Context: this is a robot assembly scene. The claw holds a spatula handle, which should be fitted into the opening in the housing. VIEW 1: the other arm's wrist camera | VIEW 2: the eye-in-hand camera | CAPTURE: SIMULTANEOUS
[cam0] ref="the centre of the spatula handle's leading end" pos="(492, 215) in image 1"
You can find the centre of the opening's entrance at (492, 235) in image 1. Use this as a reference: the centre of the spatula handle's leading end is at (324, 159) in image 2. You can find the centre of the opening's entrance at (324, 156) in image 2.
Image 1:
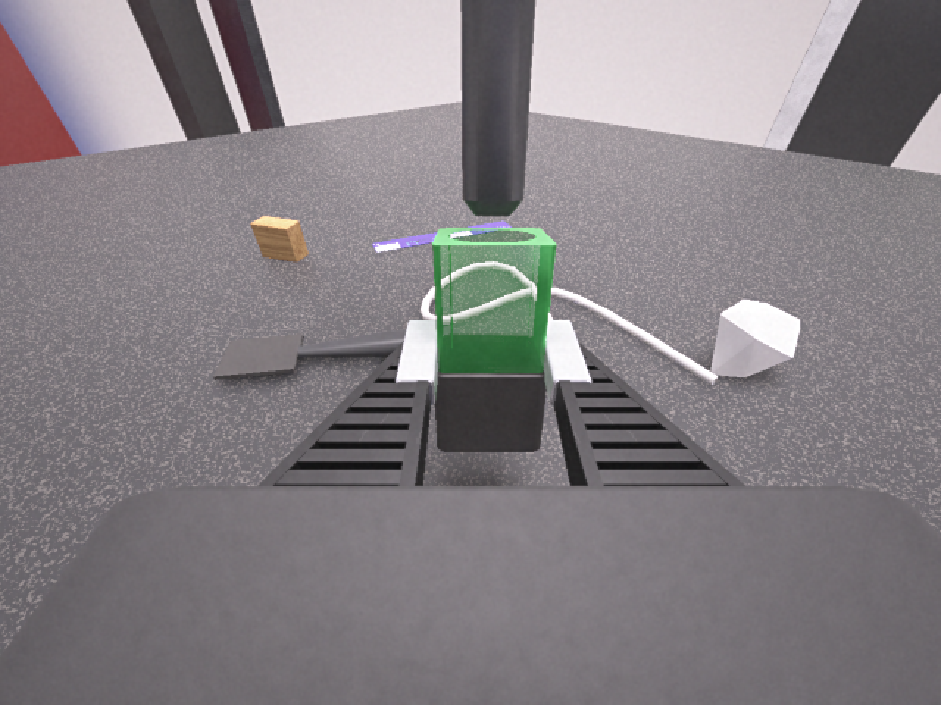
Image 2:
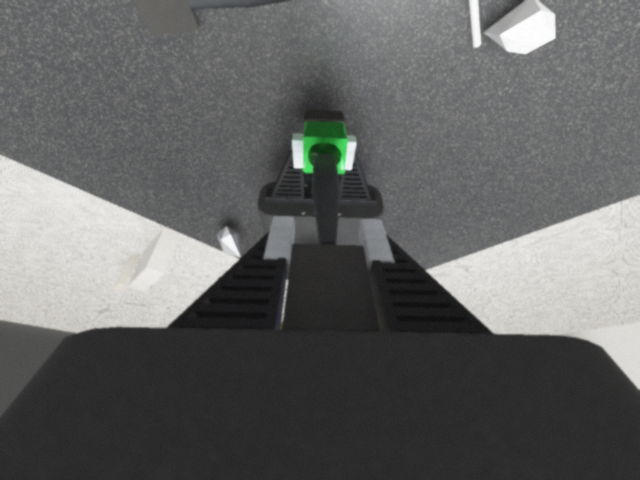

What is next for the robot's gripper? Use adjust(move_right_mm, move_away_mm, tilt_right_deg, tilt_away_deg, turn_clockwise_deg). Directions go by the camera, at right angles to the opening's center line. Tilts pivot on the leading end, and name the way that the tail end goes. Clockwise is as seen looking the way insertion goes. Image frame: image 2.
adjust(0.0, 0.0, 0, 0, 0)
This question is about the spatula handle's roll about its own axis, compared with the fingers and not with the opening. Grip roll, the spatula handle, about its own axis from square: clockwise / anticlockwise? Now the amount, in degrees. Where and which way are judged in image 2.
0°
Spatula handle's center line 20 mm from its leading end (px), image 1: (494, 128)
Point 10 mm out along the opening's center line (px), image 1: (493, 196)
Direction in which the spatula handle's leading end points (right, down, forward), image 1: [0.00, 0.89, 0.46]
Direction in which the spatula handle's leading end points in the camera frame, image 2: [0.00, -0.65, 0.76]
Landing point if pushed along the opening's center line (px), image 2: (324, 156)
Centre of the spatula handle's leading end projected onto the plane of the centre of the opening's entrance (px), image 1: (492, 235)
